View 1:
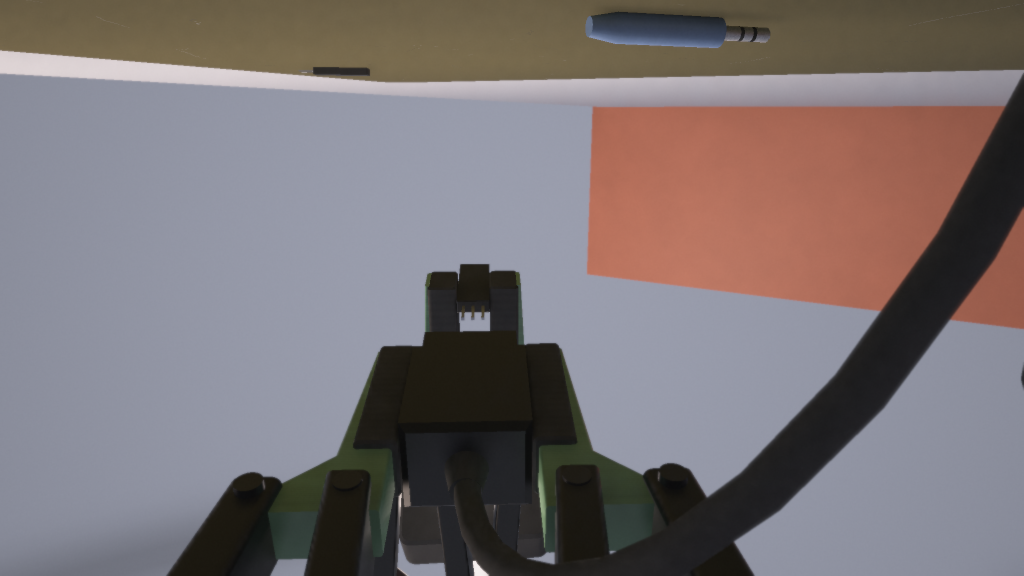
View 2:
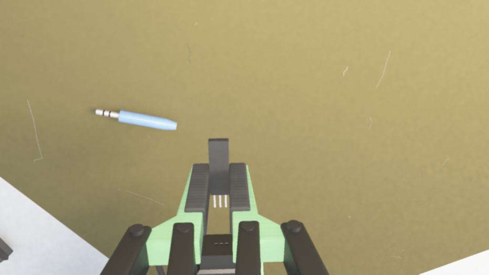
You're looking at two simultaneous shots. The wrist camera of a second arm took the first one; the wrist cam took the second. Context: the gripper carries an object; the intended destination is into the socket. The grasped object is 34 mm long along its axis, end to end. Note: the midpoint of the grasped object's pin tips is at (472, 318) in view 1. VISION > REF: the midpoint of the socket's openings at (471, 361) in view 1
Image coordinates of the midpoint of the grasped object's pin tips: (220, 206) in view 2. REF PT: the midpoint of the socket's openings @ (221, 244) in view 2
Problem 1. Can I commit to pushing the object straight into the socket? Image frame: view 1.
Yes. It's lined up and straight, so slide it straight in.
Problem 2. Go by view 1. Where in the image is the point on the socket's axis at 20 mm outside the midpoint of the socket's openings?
(473, 322)
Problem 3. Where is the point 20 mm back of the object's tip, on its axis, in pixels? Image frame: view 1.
(474, 287)
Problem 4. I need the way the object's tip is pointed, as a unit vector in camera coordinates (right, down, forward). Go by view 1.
[0.03, 0.40, -0.92]
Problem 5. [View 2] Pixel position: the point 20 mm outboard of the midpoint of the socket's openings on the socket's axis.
(220, 210)
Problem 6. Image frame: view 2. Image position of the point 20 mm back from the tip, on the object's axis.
(219, 168)
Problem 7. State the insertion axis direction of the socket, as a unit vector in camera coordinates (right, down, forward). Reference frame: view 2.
[0.00, 0.92, 0.40]
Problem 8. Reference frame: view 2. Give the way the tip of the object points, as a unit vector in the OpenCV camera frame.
[0.00, 0.92, 0.40]
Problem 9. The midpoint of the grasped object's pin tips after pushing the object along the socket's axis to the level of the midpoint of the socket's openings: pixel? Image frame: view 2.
(221, 244)
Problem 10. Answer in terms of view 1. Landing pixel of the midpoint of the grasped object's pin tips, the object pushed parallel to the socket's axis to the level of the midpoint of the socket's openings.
(470, 360)
